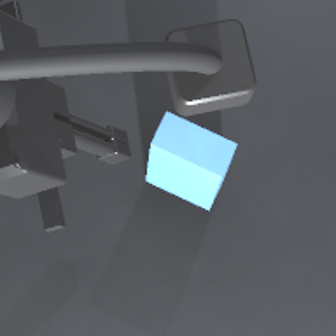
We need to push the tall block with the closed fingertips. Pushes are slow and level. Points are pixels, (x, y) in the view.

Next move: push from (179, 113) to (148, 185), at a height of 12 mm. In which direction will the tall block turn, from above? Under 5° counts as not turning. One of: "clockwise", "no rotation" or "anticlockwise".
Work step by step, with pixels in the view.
In the view, it goes mostly down.
The center of mass is at (189, 163). Projected to the push's height, it's at (185, 176).
The push's line passes left of the center of mass.
Pushing down, left of the center of mass, turns it counterclockwise.
Answer: anticlockwise
